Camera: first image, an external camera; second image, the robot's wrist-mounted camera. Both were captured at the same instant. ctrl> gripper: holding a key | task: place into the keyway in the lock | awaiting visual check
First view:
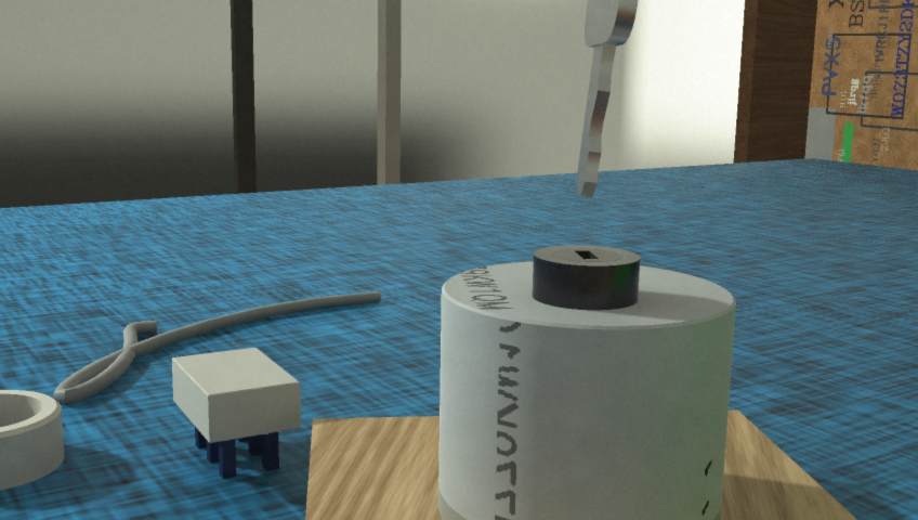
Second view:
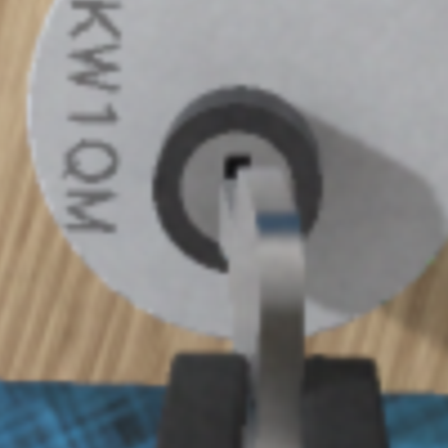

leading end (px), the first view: (585, 196)
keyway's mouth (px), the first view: (586, 255)
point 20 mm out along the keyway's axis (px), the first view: (590, 154)
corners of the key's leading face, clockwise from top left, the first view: (577, 195), (589, 196), (592, 197), (580, 196)
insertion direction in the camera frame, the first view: [-0.02, 0.98, 0.20]
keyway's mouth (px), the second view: (237, 188)
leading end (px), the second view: (230, 207)
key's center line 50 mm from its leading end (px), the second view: (273, 377)
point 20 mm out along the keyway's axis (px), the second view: (230, 247)
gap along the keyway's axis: 11.6 mm
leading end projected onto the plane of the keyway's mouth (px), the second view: (234, 175)
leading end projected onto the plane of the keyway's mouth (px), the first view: (582, 253)

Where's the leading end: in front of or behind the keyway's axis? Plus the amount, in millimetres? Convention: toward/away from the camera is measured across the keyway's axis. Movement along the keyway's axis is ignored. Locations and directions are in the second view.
in front, 1.5 mm

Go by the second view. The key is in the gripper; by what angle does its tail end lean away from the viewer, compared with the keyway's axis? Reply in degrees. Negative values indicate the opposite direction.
-4.3

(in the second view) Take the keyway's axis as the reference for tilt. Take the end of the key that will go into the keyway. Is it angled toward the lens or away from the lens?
Away from the lens

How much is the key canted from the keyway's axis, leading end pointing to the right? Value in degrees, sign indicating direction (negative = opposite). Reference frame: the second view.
-5.9

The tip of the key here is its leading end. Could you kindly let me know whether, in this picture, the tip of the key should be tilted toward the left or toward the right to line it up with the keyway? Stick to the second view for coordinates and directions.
The tip should be tilted toward the right.

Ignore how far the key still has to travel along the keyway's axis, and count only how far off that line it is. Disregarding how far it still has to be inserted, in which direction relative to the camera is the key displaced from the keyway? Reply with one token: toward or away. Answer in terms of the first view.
away

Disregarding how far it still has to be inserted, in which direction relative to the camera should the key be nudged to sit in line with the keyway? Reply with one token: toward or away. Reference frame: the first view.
toward

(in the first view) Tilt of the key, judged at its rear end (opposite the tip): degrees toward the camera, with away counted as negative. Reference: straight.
-5.1°

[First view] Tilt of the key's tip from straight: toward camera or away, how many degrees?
Toward, 5.1°
